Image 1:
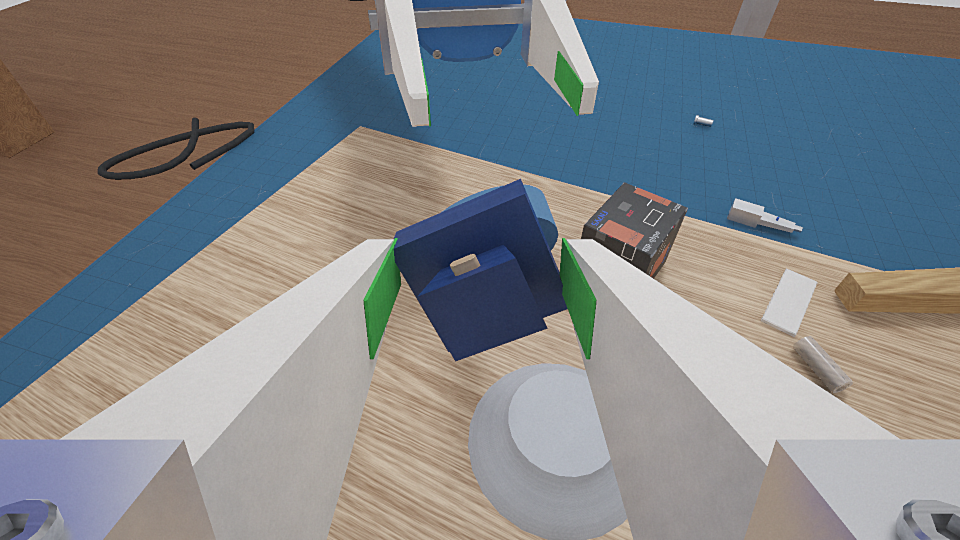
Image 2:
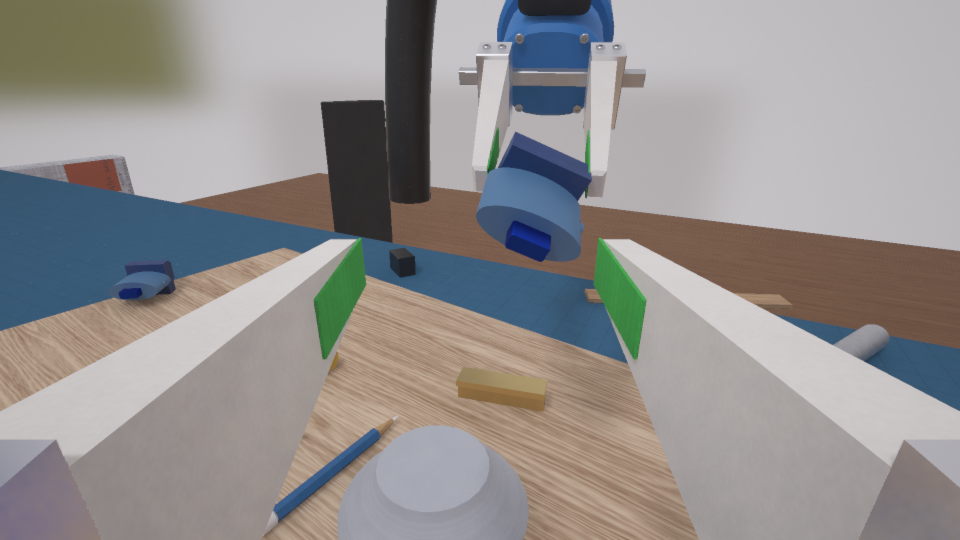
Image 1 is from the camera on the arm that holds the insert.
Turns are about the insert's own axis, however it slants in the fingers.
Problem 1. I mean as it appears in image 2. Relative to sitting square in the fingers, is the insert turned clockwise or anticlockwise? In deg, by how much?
Clockwise, 24°
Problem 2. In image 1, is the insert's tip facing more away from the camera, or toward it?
Away
